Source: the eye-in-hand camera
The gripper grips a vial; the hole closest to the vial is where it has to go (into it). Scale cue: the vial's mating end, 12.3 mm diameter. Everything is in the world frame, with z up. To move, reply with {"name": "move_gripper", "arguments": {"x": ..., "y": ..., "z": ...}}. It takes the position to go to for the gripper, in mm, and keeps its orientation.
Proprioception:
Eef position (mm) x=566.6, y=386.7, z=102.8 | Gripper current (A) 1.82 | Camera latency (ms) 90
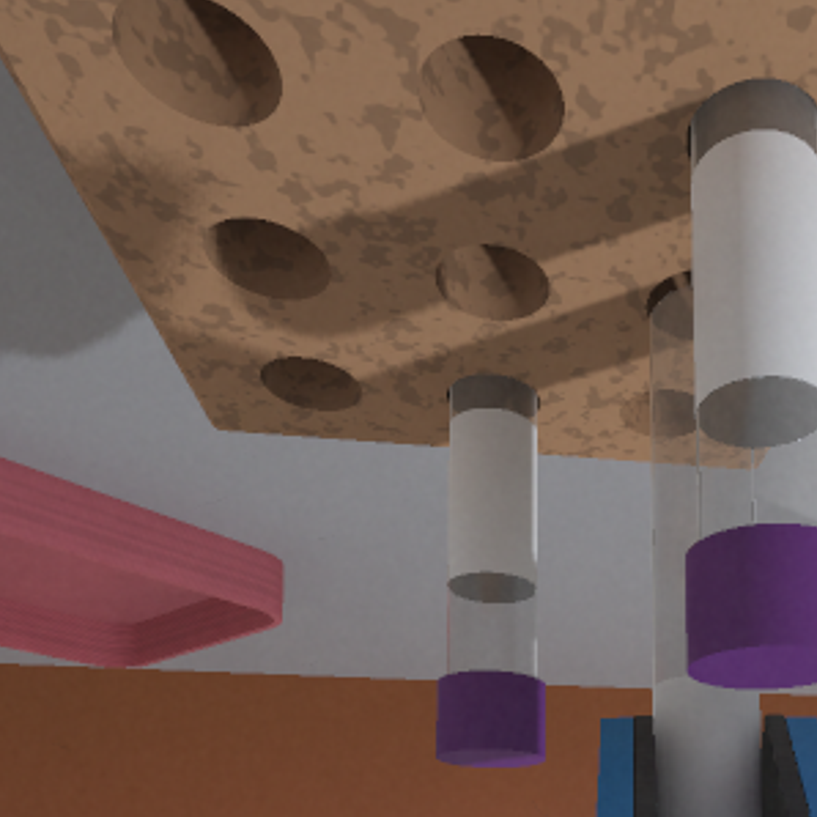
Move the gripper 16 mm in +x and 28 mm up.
{"name": "move_gripper", "arguments": {"x": 582.6, "y": 386.7, "z": 130.8}}

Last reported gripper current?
1.82 A
